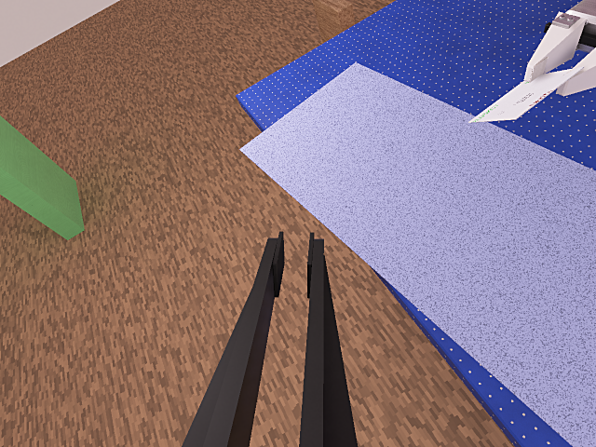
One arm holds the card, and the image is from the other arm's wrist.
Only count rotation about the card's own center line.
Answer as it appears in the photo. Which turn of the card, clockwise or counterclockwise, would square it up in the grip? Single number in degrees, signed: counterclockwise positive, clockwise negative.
-32
